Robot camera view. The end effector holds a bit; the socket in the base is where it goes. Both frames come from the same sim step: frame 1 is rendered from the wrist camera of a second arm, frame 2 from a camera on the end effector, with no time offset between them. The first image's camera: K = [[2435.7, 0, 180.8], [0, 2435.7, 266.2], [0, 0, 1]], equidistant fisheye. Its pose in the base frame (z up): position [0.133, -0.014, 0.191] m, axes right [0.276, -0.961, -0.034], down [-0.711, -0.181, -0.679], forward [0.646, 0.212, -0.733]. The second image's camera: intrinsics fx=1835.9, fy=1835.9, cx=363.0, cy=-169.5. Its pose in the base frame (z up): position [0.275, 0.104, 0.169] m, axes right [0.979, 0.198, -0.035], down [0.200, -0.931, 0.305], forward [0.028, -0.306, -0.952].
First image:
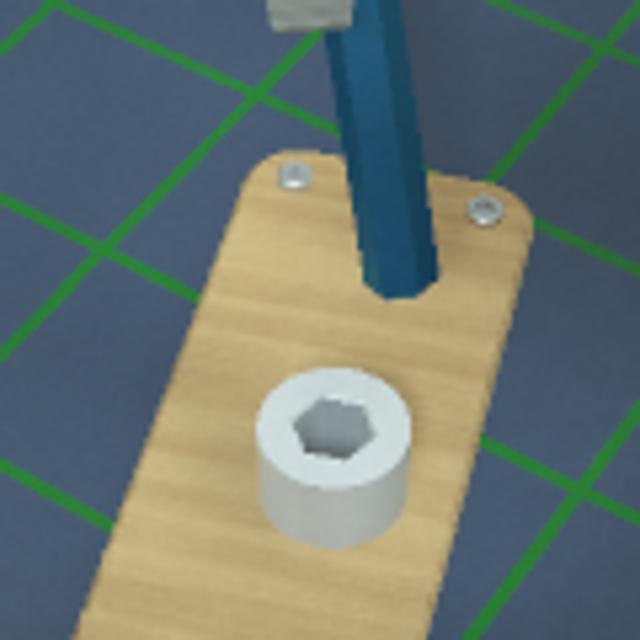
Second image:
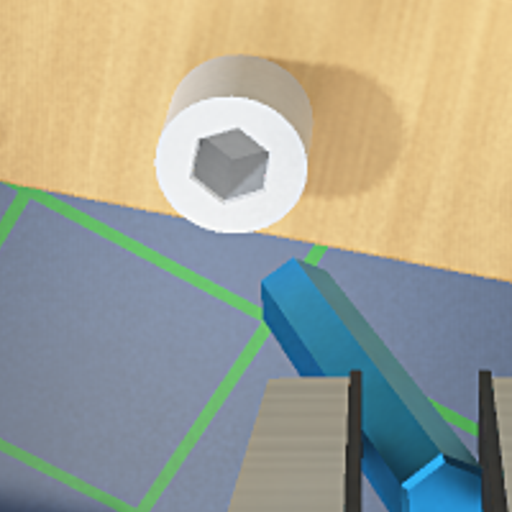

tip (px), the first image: [402, 285]
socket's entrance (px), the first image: [334, 426]
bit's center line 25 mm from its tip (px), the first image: [365, 36]
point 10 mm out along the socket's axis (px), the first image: [335, 357]
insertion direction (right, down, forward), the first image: [0.03, 0.68, 0.73]
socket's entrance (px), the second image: [231, 165]
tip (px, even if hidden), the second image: [293, 292]
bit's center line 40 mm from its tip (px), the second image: [443, 502]
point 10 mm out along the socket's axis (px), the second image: [219, 218]
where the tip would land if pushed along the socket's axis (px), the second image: [302, 221]
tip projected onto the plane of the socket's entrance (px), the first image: [398, 373]
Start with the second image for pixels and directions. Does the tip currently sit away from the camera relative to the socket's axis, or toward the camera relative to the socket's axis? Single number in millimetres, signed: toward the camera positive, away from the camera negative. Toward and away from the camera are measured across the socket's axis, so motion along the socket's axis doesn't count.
-4.7
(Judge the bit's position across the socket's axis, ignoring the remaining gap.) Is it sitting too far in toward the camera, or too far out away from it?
Too far out away from it
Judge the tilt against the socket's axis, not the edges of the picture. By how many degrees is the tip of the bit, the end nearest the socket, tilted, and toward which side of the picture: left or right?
17.3° to the left
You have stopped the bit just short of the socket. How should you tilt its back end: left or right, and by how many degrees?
Left, 17.3°
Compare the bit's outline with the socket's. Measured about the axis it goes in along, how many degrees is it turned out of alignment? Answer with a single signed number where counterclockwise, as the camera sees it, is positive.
+12.1 degrees
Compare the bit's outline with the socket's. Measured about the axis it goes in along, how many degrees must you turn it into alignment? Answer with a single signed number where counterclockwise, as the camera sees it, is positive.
-12.1 degrees
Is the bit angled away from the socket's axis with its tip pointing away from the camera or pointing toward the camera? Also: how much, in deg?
away, 13.4°
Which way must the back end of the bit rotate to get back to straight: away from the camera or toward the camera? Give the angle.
Away from the camera, 13.4°
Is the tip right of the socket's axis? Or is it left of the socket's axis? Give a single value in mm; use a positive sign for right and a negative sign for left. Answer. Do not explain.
+7.7
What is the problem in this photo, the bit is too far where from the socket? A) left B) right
B
